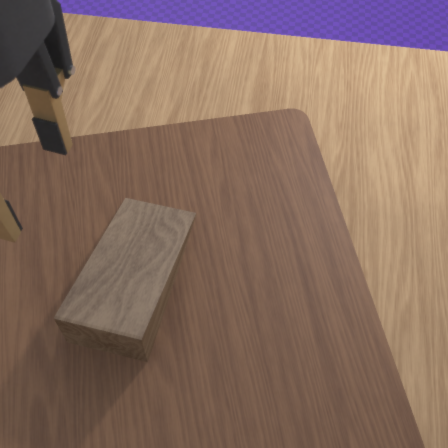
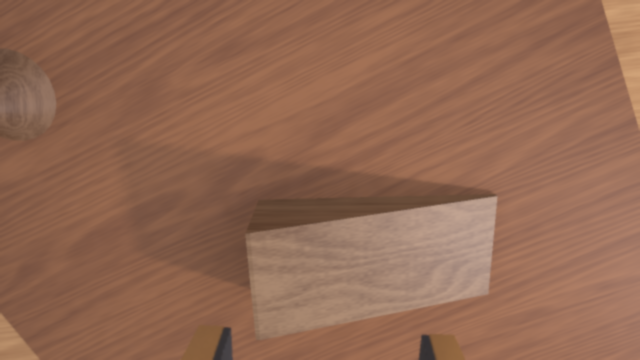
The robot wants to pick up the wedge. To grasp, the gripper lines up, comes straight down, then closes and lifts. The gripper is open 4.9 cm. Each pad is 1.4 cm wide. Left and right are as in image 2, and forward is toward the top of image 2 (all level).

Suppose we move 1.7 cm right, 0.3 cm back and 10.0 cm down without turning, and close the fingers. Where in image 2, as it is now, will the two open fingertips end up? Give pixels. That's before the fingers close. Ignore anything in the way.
[312, 208] and [419, 212]

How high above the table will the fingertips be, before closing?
2.2 cm

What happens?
A finger hits the wedge on the way in.
